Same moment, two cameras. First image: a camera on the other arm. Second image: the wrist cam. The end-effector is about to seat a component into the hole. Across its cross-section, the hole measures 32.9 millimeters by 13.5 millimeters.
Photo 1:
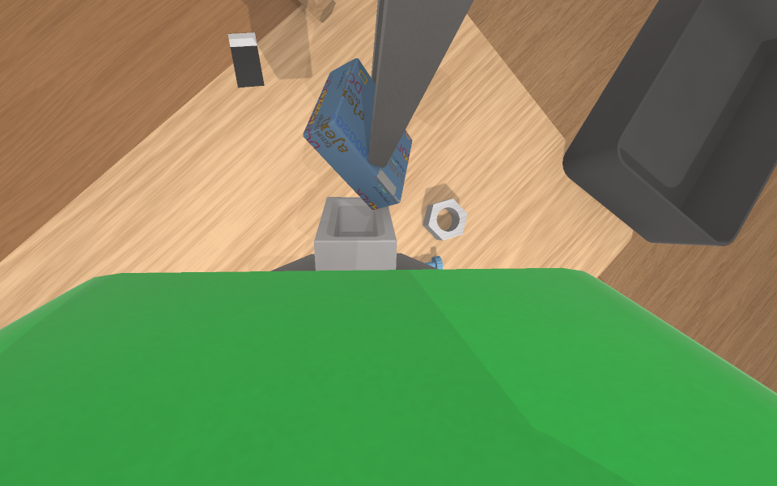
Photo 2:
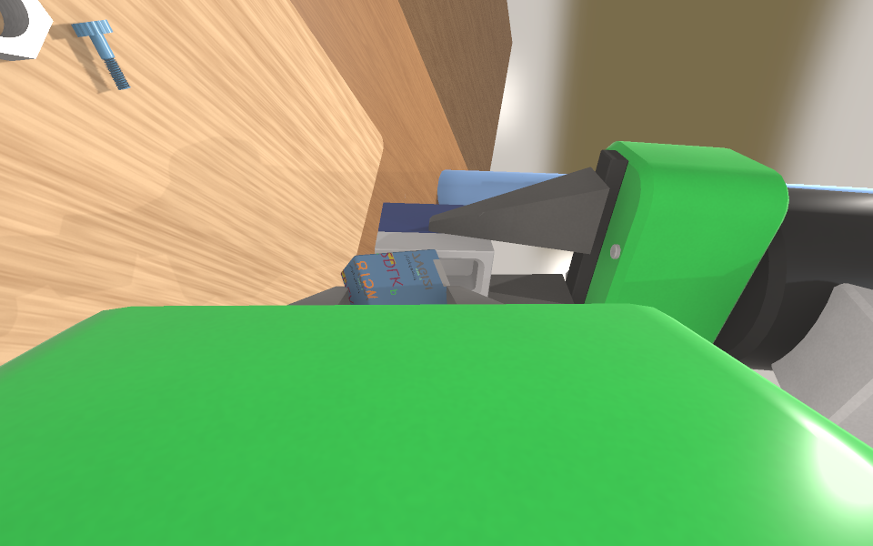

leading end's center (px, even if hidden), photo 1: (393, 174)
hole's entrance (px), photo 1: (356, 215)
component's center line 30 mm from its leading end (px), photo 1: (343, 110)
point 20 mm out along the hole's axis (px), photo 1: (355, 154)
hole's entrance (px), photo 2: (433, 278)
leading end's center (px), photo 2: (389, 260)
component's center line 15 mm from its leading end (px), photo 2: (405, 301)
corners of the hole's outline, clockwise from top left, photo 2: (388, 261), (479, 263), (475, 293), (389, 292)
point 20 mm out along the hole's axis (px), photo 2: (435, 311)
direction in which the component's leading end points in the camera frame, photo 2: [-0.36, -0.89, 0.29]
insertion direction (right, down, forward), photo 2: [-0.04, -0.54, 0.84]
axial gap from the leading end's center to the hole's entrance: 10.5 mm
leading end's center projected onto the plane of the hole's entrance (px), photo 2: (391, 244)
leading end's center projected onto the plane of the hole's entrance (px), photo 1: (392, 201)

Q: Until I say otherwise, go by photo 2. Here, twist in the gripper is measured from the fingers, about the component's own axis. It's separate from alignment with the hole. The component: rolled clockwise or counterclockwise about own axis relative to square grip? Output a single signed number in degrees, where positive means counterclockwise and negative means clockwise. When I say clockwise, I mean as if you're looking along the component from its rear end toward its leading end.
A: -30

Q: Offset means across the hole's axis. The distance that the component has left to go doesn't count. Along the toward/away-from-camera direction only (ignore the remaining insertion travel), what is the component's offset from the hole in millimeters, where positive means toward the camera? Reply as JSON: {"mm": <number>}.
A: {"mm": 13.6}

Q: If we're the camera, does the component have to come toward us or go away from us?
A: away from us

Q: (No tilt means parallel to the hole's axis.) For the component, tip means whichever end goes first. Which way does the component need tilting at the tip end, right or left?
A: Right

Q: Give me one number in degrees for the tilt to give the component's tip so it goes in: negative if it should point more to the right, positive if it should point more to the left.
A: -21°

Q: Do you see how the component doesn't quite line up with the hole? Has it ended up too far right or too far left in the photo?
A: It's ended up too far left.

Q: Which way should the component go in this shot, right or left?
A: It should go right.

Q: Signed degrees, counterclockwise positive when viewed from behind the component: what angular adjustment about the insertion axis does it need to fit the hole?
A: +23

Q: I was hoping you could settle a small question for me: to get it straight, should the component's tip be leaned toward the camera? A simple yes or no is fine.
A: No

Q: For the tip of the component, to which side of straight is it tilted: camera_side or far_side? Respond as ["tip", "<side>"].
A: ["tip", "camera_side"]

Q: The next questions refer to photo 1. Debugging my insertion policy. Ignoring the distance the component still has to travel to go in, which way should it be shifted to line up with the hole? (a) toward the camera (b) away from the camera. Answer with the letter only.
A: a

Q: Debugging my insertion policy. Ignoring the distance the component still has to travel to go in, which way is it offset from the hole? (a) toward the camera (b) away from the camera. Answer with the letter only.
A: b
